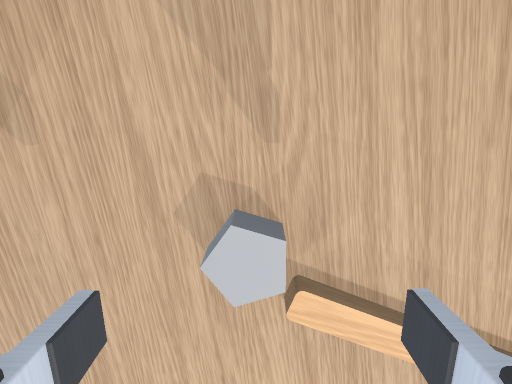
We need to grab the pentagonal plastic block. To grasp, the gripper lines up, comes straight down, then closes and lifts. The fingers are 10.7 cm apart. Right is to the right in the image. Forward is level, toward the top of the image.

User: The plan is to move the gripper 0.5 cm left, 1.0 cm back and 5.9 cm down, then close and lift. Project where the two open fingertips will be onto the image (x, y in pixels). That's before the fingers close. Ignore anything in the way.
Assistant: [150, 262] and [342, 261]

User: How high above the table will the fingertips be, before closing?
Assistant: 1.6 cm

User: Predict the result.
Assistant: It's held firmly, and lifts cleanly.

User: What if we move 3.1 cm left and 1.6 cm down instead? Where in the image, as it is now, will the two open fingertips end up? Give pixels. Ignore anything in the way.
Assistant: [48, 290] and [309, 289]

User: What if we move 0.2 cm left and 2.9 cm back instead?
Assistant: [107, 380] and [388, 380]
